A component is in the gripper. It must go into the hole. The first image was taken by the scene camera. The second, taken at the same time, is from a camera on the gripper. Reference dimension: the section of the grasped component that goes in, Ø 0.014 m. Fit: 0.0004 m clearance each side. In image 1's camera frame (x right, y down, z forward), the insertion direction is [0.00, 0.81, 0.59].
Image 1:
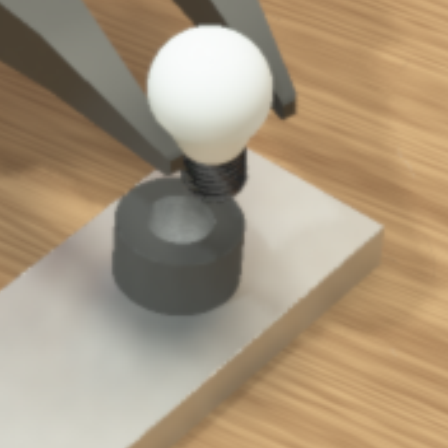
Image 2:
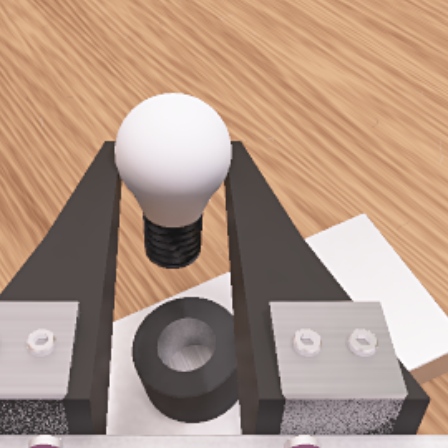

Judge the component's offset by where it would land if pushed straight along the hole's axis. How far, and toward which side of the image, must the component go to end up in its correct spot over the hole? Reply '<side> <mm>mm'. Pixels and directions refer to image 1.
left 6.5mm
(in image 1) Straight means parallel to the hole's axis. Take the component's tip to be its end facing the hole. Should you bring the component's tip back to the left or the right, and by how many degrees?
The left, 4°
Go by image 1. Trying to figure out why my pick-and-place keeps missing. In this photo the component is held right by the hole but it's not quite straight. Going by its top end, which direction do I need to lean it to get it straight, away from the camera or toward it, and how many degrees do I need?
Away from the camera, 12°
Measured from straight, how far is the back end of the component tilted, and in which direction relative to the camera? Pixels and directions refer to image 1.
12°, toward the camera
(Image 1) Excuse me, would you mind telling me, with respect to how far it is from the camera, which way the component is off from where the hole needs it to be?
Too near the camera
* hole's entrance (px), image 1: (180, 219)
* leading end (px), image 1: (214, 177)
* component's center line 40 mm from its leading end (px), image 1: (208, 56)
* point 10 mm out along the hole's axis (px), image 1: (182, 184)
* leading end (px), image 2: (172, 249)
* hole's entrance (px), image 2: (186, 343)
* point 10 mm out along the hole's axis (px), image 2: (179, 323)
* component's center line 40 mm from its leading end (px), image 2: (173, 111)
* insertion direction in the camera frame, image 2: [0.18, 0.67, 0.72]
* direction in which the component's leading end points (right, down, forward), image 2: [0.00, 0.77, 0.64]
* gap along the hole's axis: 22.6 mm
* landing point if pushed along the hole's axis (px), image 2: (187, 300)
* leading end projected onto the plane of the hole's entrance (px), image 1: (207, 257)
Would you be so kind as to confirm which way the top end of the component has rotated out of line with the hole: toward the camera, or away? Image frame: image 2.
Away
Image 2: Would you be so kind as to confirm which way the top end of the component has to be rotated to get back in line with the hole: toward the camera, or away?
Toward
